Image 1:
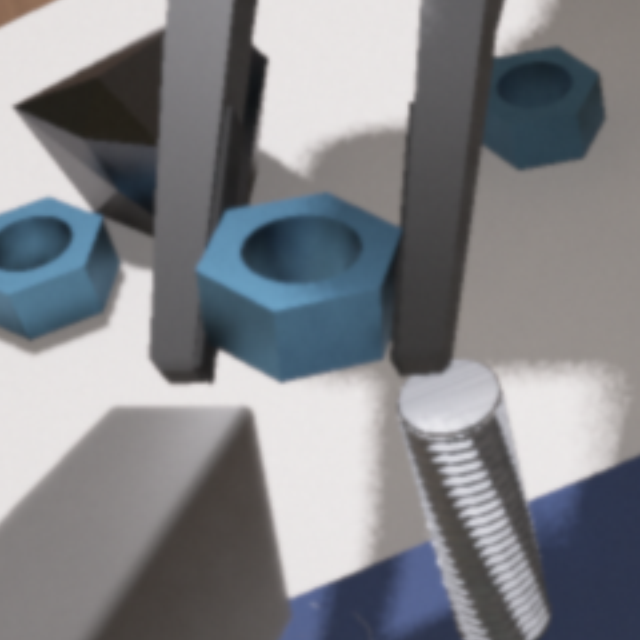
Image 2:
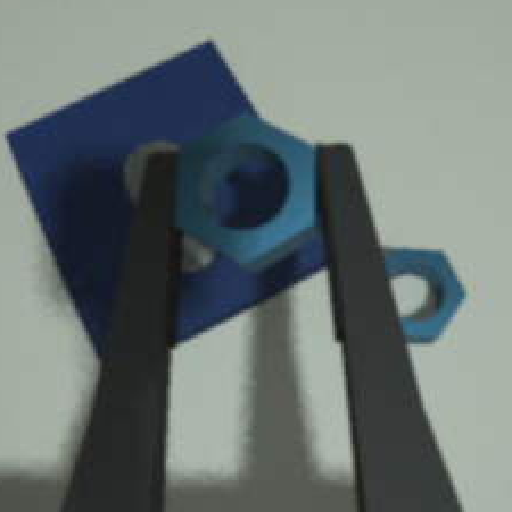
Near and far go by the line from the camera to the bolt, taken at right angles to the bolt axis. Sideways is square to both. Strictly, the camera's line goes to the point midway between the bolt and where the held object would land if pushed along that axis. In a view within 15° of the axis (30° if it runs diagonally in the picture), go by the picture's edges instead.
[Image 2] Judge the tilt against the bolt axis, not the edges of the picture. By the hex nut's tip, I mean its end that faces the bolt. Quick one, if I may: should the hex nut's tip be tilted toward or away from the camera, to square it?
Toward
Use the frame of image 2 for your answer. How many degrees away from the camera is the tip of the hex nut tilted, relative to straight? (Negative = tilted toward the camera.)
5°
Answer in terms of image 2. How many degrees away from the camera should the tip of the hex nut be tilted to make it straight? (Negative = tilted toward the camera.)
-5°
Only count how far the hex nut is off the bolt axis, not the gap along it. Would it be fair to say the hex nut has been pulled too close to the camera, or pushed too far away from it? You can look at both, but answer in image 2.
pulled
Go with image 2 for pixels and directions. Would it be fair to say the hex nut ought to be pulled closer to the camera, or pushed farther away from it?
pushed
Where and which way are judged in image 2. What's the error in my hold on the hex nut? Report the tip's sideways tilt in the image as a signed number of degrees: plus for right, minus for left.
9°
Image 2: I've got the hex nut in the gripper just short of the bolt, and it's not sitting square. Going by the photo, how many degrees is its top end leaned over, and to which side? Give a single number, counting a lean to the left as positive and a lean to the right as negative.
9°
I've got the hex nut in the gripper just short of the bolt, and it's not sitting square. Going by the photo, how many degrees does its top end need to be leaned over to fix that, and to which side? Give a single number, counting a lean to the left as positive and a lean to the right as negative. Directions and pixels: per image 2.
-9°
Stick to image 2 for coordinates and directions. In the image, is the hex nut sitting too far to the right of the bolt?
Yes
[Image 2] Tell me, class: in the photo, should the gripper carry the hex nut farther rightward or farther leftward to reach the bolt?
It should carry it farther leftward.
